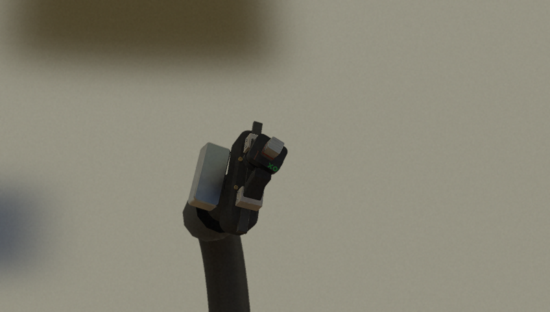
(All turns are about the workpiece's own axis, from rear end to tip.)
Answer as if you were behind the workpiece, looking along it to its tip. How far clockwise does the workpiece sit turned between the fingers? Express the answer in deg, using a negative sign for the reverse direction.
-17
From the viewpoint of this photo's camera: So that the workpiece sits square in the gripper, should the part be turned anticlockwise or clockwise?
anticlockwise
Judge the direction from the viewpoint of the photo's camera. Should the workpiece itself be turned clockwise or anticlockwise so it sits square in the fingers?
anticlockwise
